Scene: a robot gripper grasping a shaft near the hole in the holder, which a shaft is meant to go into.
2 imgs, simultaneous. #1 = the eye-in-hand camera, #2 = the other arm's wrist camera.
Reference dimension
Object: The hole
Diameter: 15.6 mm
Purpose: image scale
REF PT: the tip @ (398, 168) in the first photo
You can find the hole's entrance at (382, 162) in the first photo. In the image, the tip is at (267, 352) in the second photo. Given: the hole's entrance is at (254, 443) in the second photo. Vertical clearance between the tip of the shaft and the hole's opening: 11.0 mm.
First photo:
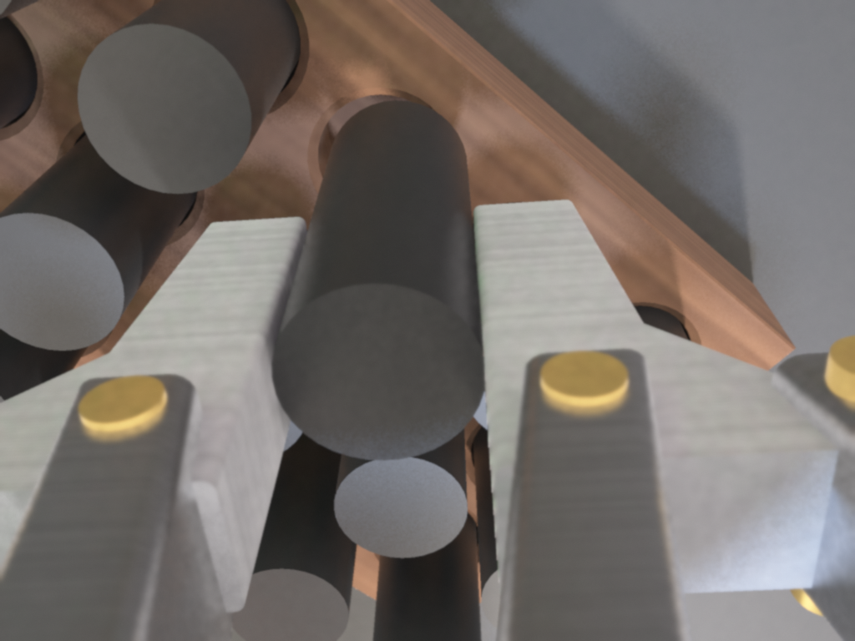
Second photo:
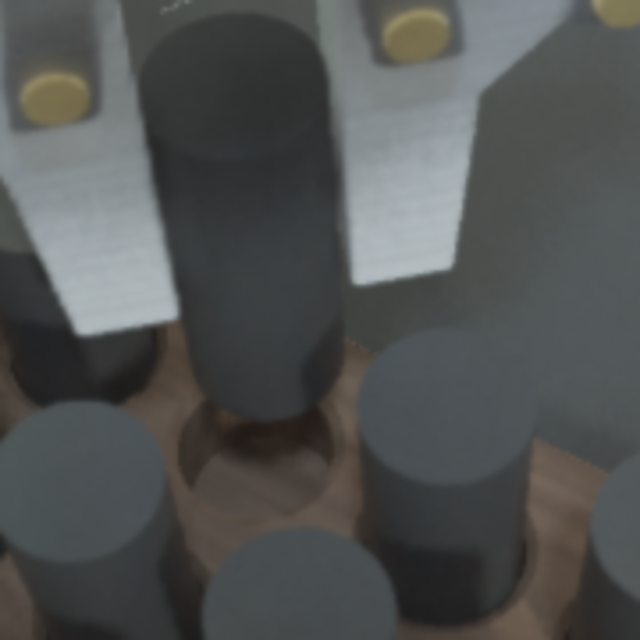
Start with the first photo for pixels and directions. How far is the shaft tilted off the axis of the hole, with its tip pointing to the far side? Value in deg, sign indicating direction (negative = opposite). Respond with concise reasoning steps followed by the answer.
Tip at (398, 168)
30 mm back along its center line: (385, 312)
If it were straight, that would be at (382, 305)
The difference has a component of 6.3 px to the far side
At about 11.29 px/mm, that's 6.3 / 11.29 = 0.6 mm
Its tail end leans asin(0.6 / 30) = 1° that way, so its tip points to the near side
Answer: -1
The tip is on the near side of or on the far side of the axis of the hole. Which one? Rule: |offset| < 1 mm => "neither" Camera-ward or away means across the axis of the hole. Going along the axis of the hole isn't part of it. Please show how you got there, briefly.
The first photo: tip at (398, 168), hole at (382, 162)
The second photo: tip at (267, 352), hole at (254, 443)
Let g be the gap along the axis, d the offset away from the first photo's camera, and s the offset to the right in the first photo
s ≈ 1.9 mm
In the first photo it looks 0.4 mm out along the axis: 0.34 g + 0.94 d - 0.02 s = 0.4
In the second photo it looks 8.2 mm out along the axis: 0.5 g - 0.85 d - 0.18 s = 8.2
Solving: g = 11.1 mm, d = -3.5 mm
Answer: near side
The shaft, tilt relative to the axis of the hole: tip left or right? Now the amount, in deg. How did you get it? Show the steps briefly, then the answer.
Tip at (398, 168)
30 mm back along its center line: (385, 312)
If it were straight, that would be at (382, 305)
The difference has a component of 3.9 px right
At about 12.99 px/mm, that's 3.9 / 12.99 = 0.3 mm
Its tail end leans asin(0.3 / 30) = 1° that way, so its tip points left
Answer: 1° left
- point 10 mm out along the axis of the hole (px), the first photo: (376, 193)
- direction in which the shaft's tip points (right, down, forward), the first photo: [0.01, -0.52, 0.86]
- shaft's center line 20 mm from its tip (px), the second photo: (251, 228)
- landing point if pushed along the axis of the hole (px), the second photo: (276, 411)
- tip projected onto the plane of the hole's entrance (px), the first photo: (402, 135)
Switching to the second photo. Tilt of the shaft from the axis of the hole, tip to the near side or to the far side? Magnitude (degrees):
1° to the far side
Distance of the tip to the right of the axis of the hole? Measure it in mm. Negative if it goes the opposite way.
2.6
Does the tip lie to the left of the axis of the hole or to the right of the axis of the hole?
right
